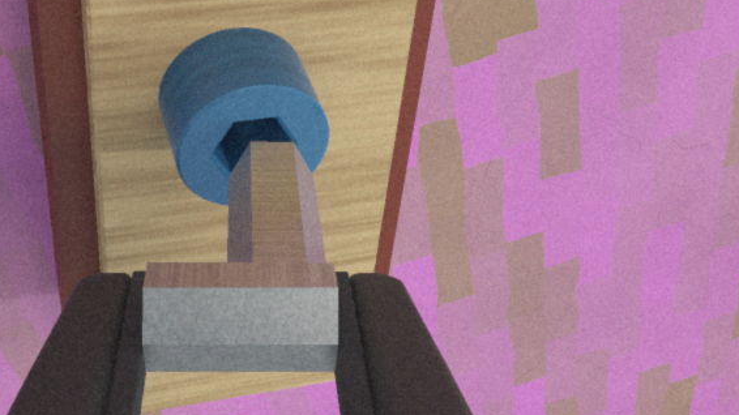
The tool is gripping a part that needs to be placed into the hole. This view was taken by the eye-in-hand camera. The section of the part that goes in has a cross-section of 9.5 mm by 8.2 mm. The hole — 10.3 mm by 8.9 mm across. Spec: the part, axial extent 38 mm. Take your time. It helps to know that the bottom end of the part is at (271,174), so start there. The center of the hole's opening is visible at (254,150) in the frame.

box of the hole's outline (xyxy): [216, 120, 291, 178]
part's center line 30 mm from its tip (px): (278,299)
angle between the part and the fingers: 0°
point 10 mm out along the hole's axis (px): (273,204)
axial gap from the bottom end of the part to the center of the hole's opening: 12.6 mm
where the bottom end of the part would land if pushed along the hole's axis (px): (245,105)

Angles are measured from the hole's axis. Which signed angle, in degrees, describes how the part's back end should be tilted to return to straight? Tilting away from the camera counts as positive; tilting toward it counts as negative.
+23°

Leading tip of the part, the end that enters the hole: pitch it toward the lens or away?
Toward the lens

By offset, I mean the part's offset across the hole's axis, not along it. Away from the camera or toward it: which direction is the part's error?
Toward the camera.

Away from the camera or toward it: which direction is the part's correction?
Away from the camera.

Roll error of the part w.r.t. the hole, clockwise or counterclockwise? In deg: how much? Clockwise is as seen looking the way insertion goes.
clockwise, 1°
